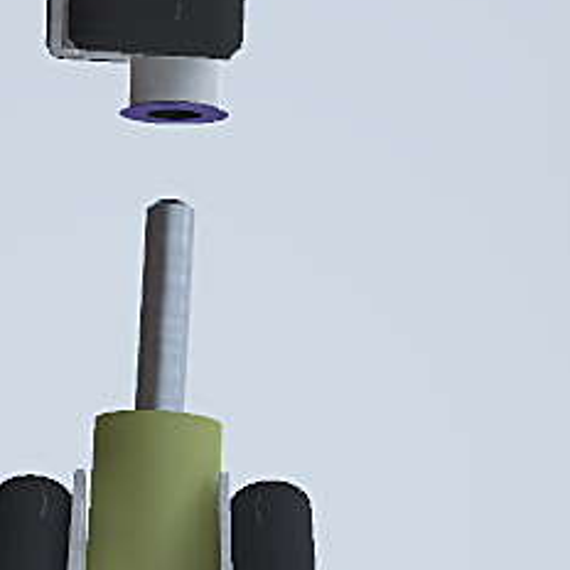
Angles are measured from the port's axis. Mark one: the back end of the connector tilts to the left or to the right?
left

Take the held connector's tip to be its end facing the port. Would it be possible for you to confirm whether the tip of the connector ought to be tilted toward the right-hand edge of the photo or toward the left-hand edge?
It ought to be tilted toward the left-hand edge.

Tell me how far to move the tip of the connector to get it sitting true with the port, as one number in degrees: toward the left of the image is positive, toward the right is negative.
1.9°

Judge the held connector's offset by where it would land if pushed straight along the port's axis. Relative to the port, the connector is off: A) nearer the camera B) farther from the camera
A

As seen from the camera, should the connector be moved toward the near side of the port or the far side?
far

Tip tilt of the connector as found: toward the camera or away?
As found, the tip is tilted 10.9° away from the camera.

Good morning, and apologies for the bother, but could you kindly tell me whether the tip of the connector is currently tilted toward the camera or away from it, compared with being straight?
Away
